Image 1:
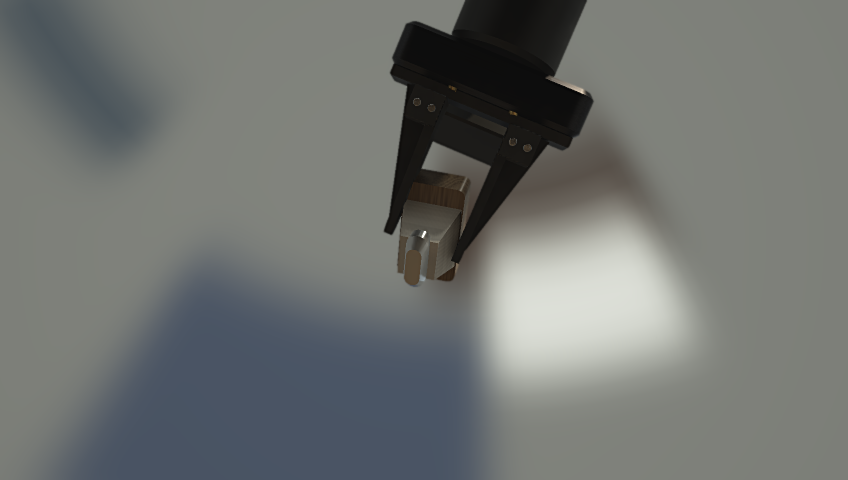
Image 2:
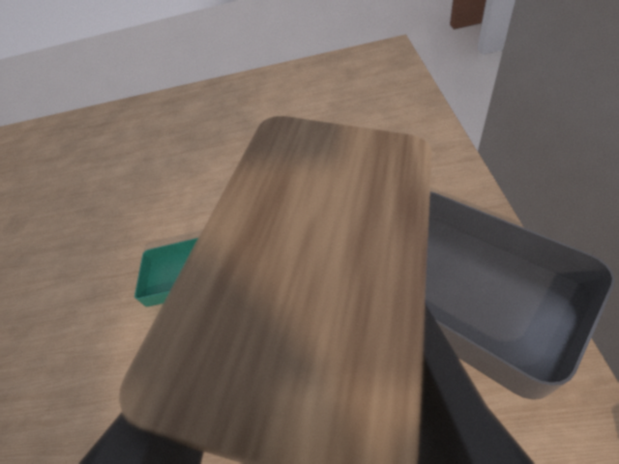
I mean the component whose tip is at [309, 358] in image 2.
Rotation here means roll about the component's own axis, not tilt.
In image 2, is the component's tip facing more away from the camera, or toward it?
Away

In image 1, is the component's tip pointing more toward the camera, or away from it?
Toward

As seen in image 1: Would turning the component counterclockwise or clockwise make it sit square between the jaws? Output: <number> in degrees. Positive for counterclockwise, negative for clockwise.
-14

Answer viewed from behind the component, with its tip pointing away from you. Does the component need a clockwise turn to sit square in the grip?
No

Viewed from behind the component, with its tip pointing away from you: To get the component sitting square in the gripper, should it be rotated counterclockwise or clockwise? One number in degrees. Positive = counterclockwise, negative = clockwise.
14
